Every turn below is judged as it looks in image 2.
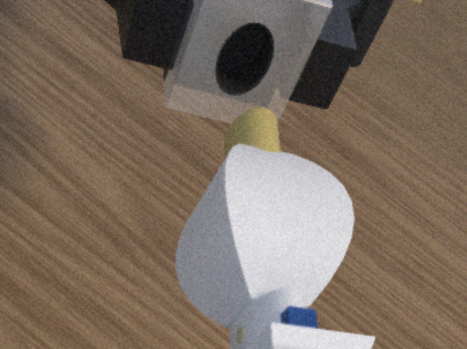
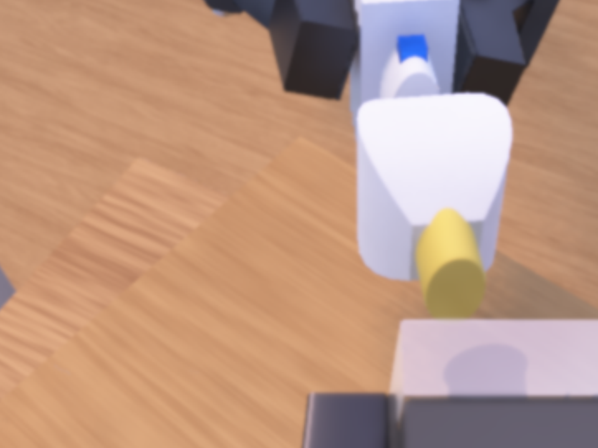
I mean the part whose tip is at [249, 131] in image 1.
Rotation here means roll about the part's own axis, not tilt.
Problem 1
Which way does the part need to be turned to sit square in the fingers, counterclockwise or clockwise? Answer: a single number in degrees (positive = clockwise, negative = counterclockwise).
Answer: 17
